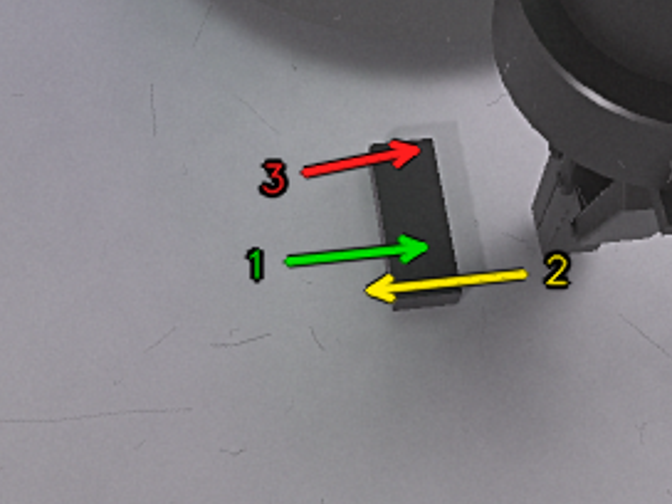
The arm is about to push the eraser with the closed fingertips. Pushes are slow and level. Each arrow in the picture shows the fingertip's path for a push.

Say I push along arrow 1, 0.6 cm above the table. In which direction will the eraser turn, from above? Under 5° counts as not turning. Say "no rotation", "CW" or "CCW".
CCW
